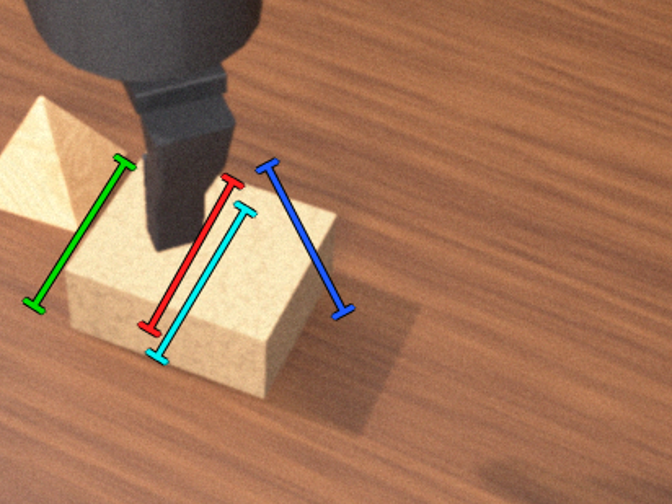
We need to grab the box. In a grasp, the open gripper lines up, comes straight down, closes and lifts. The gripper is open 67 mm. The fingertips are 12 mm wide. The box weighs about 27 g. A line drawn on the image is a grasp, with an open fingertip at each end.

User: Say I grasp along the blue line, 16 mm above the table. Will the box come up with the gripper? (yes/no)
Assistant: no
